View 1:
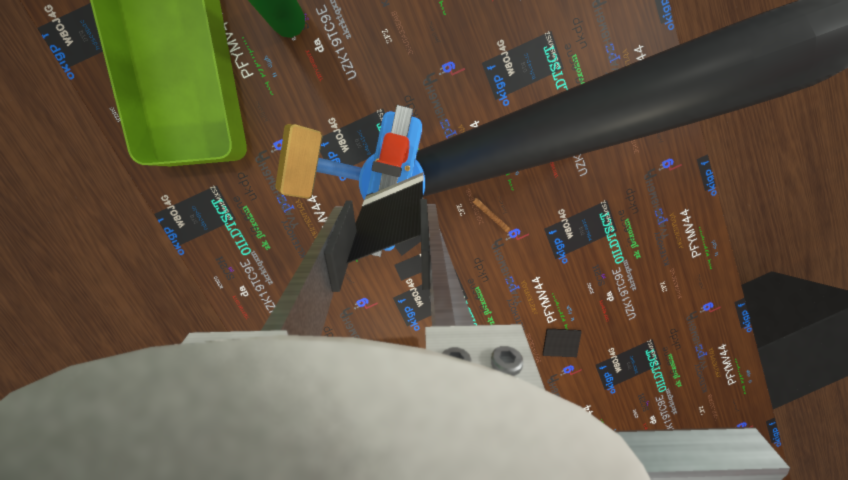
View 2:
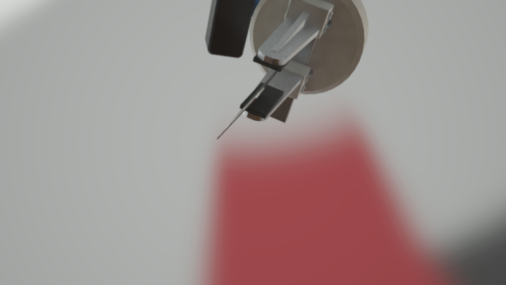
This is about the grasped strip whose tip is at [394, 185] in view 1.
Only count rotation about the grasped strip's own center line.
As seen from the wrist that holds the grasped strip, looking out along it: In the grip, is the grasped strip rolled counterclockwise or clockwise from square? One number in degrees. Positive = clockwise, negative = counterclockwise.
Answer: -23
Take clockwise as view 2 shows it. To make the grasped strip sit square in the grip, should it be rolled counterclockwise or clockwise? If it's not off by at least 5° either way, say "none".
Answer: counterclockwise
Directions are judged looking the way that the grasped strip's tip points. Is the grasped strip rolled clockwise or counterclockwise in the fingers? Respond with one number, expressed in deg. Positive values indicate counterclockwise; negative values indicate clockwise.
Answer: +23
